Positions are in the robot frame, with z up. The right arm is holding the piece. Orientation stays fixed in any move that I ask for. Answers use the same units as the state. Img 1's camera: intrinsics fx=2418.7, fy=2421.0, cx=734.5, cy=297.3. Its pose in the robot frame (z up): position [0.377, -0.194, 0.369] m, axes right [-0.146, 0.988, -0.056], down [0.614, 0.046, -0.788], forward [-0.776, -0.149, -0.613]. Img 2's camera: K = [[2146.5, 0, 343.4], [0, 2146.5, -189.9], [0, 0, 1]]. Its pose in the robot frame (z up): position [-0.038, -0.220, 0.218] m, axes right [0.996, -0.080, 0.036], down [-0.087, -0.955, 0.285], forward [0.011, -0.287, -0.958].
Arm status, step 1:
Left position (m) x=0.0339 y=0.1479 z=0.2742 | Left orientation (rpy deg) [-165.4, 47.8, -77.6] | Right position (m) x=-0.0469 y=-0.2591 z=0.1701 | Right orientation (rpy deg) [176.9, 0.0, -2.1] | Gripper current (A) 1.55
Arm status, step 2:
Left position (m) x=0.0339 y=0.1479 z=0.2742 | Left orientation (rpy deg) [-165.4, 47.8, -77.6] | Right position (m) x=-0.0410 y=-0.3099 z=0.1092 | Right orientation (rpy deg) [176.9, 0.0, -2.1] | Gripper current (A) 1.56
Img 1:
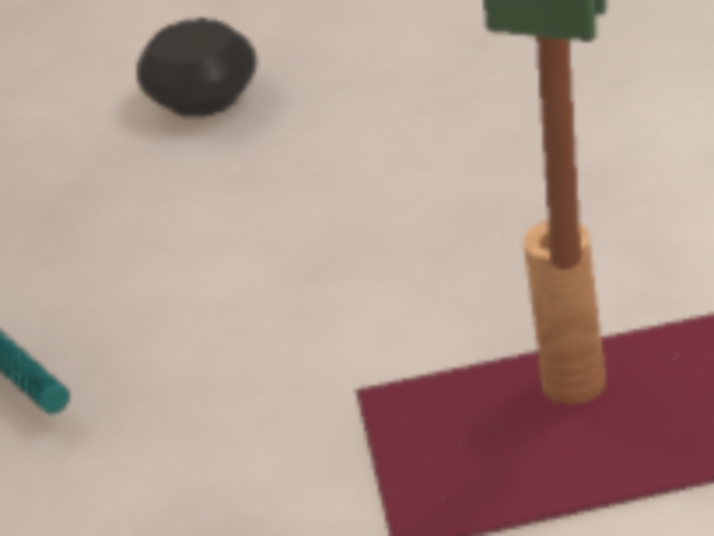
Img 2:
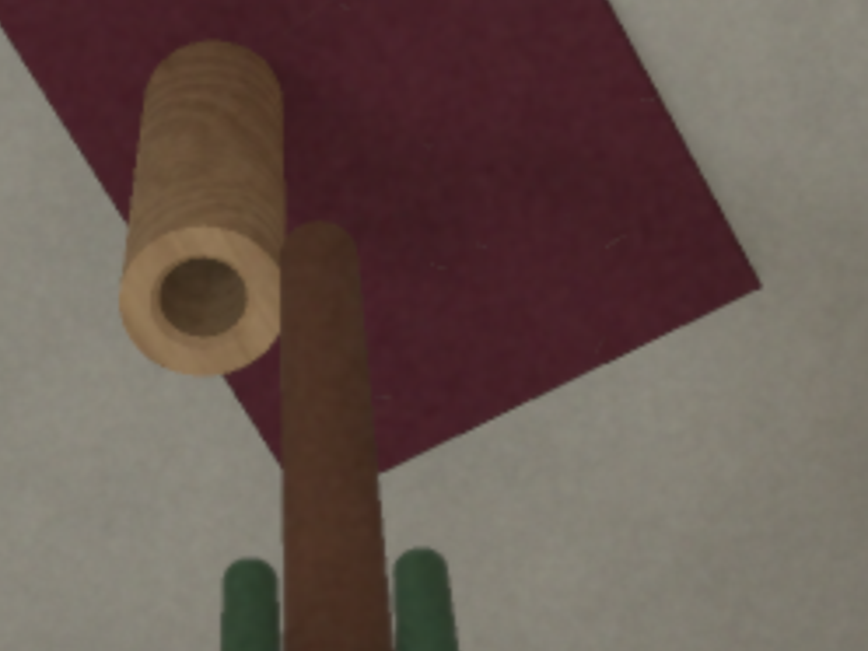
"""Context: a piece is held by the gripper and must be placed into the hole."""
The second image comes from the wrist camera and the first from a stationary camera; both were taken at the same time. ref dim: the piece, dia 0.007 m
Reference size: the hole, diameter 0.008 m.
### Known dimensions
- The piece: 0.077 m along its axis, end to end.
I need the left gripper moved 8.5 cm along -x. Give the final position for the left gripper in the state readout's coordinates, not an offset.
x=-0.0511 y=0.1479 z=0.2742
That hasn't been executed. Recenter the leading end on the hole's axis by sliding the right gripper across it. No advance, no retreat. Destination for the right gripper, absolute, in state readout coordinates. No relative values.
x=-0.0518 y=-0.3146 z=0.1092
